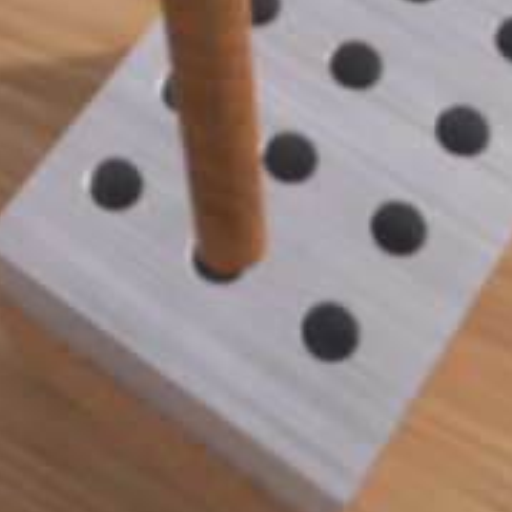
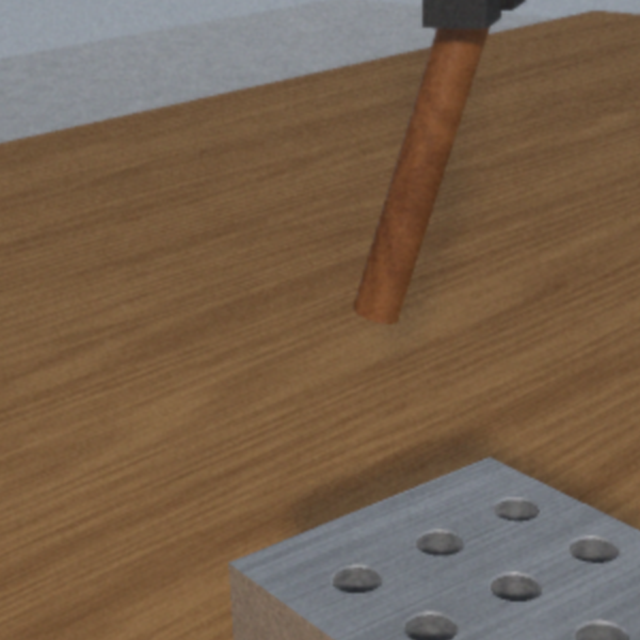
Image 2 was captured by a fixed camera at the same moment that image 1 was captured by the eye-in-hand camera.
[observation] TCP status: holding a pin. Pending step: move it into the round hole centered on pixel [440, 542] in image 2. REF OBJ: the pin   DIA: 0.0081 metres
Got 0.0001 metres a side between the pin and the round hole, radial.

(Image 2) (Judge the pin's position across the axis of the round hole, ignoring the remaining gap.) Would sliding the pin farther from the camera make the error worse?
Yes
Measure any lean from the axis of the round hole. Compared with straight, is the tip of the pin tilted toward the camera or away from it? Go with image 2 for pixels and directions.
The tip is tilted 1.7° toward the camera.
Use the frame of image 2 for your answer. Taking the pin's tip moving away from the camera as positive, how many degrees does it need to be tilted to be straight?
1.7°
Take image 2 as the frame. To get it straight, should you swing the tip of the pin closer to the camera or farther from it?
farther
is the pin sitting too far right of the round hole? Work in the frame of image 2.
no
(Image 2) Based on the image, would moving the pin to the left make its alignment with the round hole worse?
Yes
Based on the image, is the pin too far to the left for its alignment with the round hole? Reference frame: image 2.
Yes
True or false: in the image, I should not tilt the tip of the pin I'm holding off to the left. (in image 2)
True
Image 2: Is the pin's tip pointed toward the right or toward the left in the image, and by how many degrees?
Toward the left, 17.5°
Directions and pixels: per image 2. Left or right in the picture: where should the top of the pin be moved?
Left
